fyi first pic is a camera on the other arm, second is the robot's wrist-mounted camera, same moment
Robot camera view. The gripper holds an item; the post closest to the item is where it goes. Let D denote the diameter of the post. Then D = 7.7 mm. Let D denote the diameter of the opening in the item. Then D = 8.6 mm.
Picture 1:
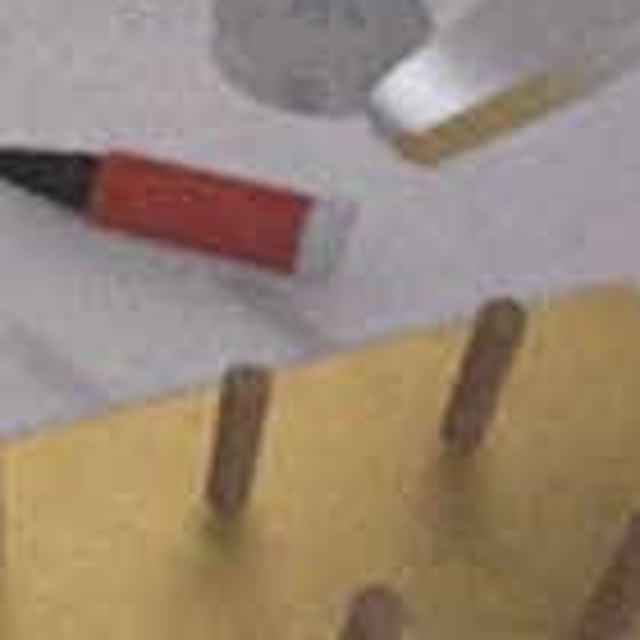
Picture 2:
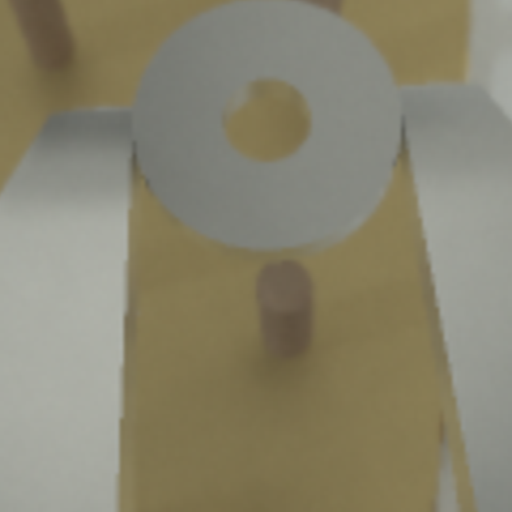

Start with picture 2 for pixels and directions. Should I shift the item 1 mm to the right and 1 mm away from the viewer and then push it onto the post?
Not yet. Tilt the item's top 3° away from the viewer, pivoting on its bottom. Then make that move, and slide it straight on.
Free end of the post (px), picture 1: (248,373)
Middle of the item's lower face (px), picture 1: (315,53)
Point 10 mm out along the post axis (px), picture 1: (257,327)
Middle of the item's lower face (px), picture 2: (267,137)
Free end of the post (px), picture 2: (283,281)
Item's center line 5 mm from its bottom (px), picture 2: (266,120)
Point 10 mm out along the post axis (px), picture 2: (282,260)
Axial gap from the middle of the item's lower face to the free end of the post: 57 mm
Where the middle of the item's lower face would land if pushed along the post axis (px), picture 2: (279,289)
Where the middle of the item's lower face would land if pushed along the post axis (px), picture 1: (257,374)
